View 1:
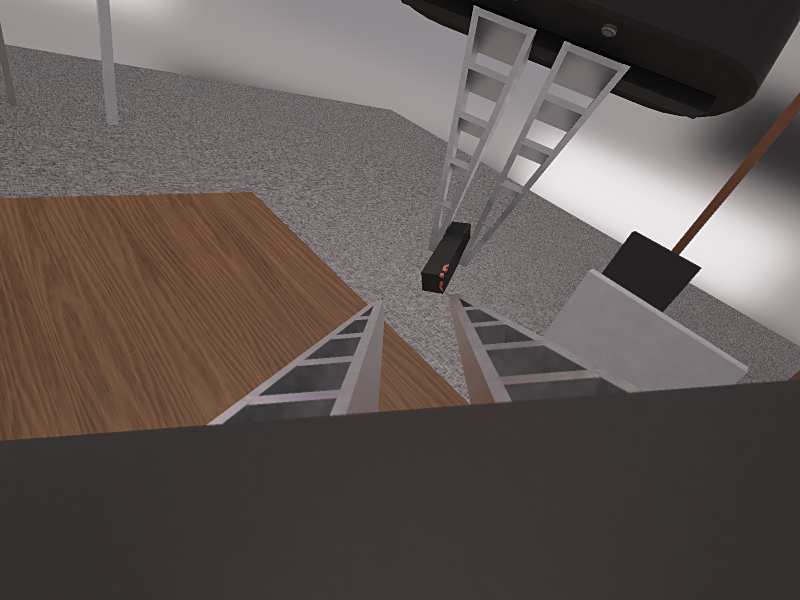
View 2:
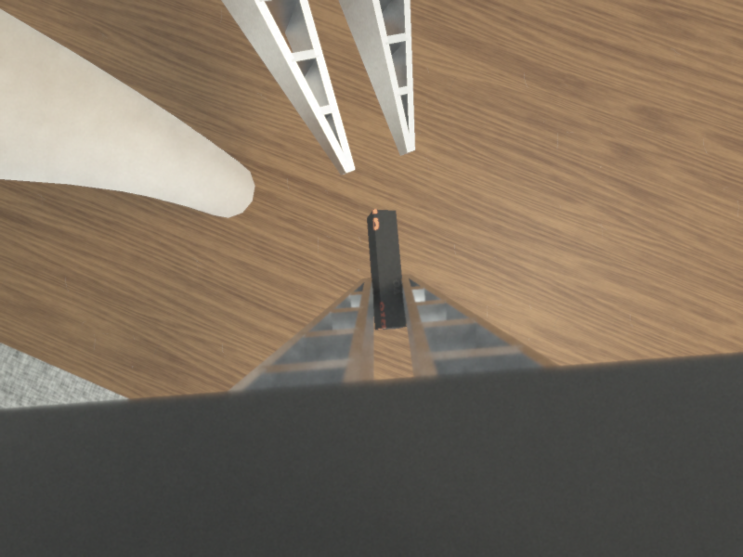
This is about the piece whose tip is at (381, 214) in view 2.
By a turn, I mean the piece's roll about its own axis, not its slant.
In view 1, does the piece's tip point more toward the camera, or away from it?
Toward
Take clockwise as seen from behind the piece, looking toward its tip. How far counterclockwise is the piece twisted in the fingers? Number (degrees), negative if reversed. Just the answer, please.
-21
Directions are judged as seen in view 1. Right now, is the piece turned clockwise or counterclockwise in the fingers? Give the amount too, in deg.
Counterclockwise, 21°
